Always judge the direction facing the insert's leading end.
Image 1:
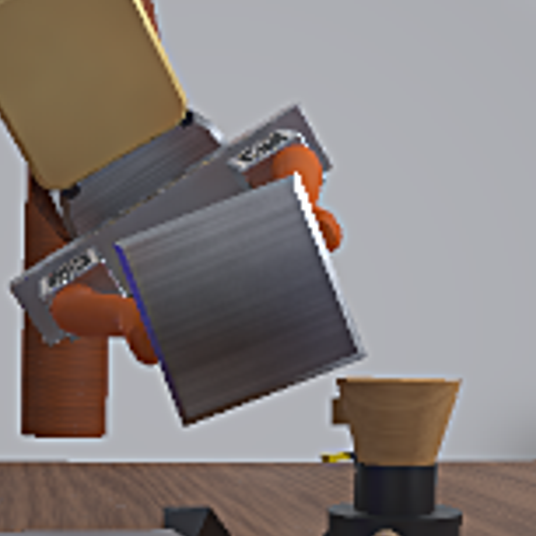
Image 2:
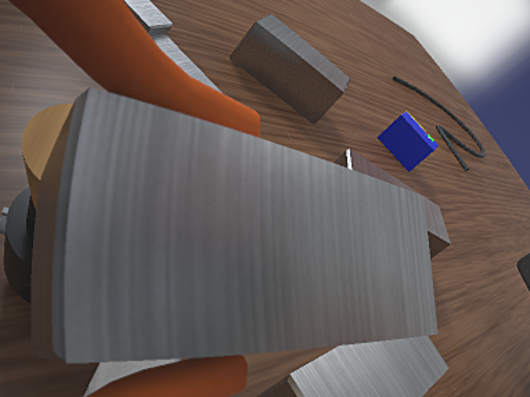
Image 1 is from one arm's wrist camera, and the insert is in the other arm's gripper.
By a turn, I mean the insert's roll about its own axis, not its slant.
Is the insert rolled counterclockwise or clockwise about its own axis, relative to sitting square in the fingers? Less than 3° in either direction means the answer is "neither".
clockwise

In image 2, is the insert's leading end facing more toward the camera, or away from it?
away
